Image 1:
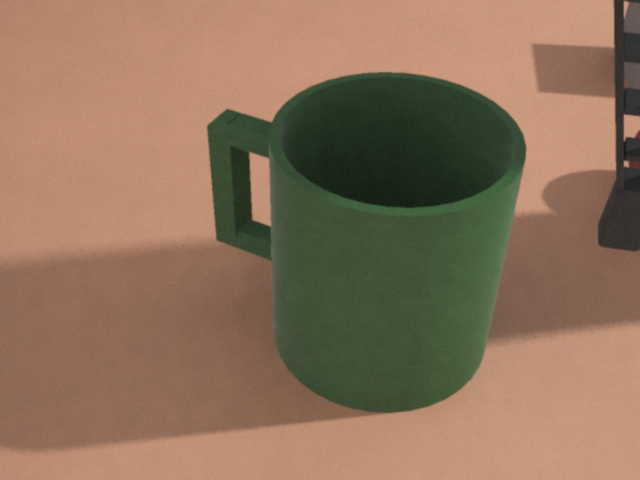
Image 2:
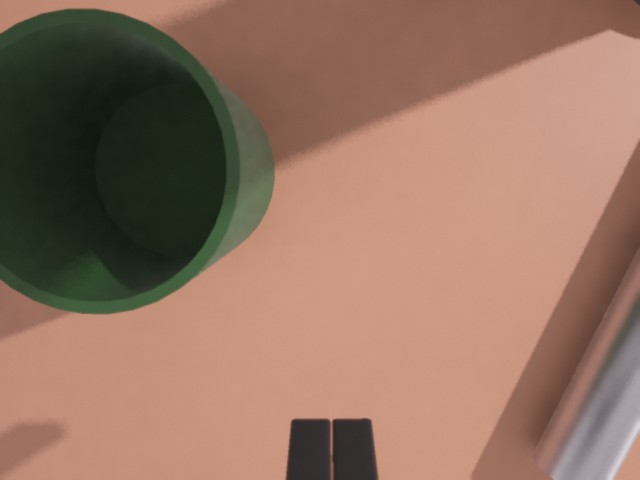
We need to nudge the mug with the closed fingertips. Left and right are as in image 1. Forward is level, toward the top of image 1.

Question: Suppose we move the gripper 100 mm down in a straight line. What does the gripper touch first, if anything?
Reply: Nothing
